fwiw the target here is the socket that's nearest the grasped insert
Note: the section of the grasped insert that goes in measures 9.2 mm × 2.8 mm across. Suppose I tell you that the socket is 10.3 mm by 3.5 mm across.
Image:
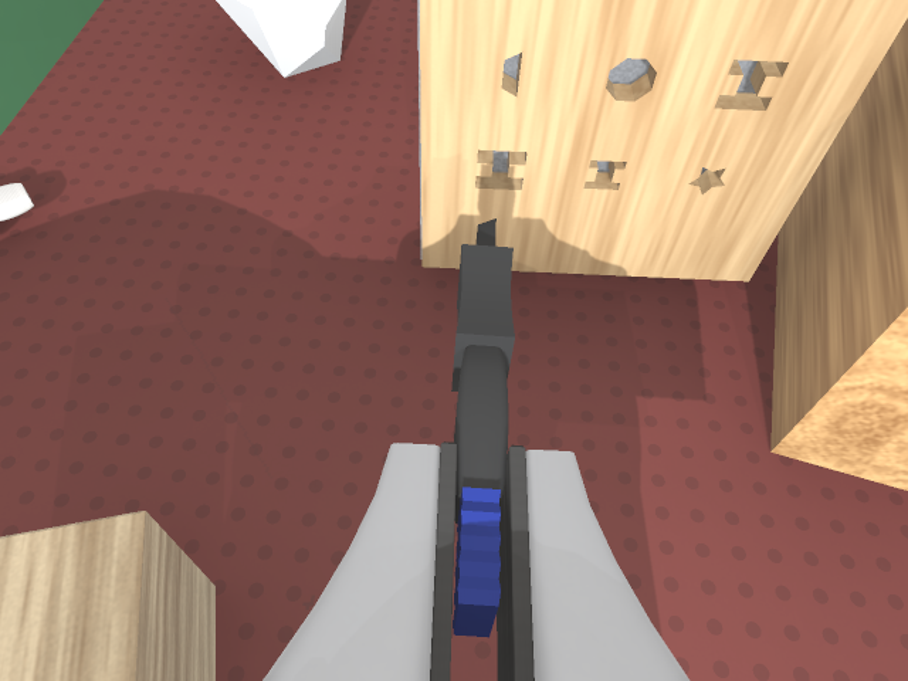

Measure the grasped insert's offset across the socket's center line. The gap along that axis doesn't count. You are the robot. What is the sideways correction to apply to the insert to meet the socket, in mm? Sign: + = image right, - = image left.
+5 mm
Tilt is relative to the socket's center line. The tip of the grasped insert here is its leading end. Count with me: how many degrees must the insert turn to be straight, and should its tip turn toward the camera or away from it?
5 degrees, toward the camera.
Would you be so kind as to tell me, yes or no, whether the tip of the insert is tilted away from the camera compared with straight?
Yes
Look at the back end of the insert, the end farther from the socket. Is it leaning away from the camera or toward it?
Toward it
